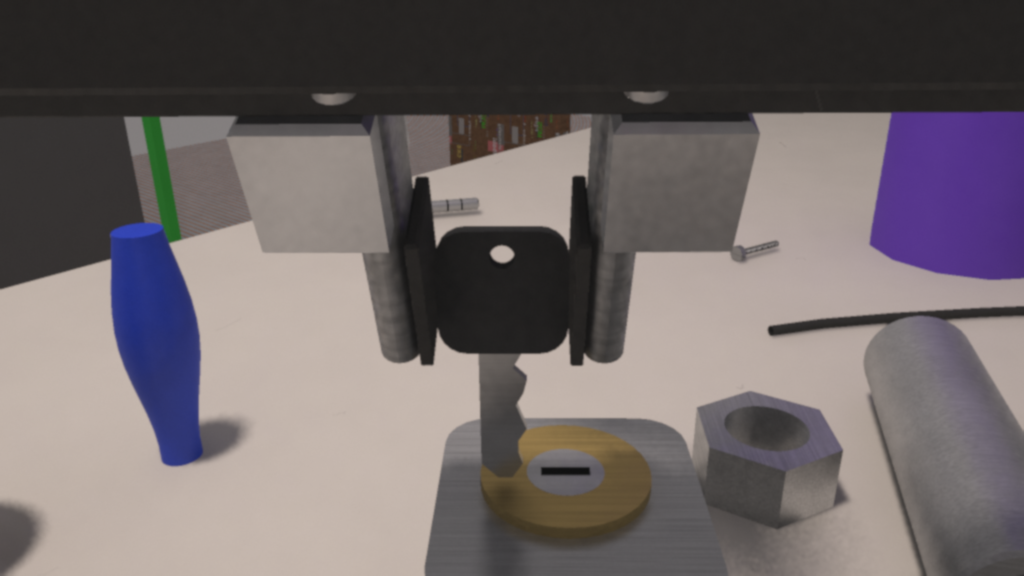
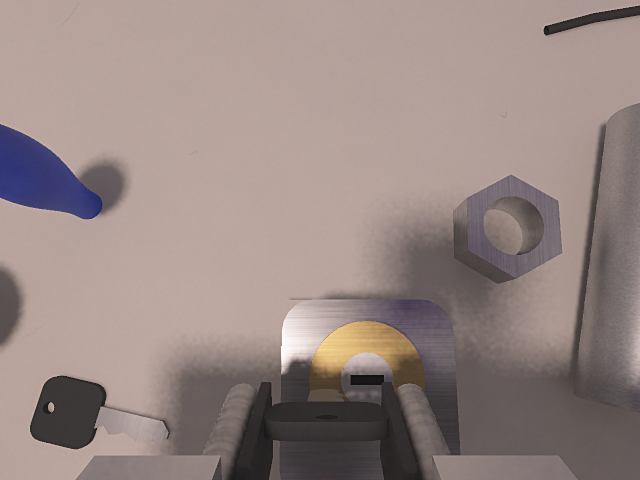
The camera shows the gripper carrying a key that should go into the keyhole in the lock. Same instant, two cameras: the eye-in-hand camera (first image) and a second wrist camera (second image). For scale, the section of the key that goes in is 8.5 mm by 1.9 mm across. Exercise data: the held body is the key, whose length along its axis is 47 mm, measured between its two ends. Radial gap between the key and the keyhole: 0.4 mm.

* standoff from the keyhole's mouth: 1.6 mm
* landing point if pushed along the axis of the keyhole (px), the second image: (326, 391)

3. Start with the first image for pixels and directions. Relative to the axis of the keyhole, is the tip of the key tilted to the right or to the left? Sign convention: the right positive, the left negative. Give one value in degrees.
0
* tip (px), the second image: (326, 392)
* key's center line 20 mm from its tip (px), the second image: (326, 404)
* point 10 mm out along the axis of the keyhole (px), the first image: (566, 425)

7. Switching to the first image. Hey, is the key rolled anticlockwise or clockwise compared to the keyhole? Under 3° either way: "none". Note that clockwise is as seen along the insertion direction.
none
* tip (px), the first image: (505, 474)
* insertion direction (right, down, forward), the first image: [0.01, 0.92, 0.39]
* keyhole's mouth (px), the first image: (565, 471)
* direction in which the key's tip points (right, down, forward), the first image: [0.01, 0.92, 0.39]
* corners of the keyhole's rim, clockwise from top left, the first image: (540, 467), (589, 467), (590, 475), (540, 475)
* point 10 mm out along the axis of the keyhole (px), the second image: (370, 384)
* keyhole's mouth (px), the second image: (367, 379)

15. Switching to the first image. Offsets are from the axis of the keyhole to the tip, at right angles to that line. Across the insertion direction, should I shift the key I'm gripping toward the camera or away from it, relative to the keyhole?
I should shift it away from the camera.

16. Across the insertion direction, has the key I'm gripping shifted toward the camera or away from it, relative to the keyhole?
It has shifted toward the camera.
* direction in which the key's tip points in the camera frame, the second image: [0.00, 0.20, 0.98]
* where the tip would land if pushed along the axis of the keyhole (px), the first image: (505, 481)
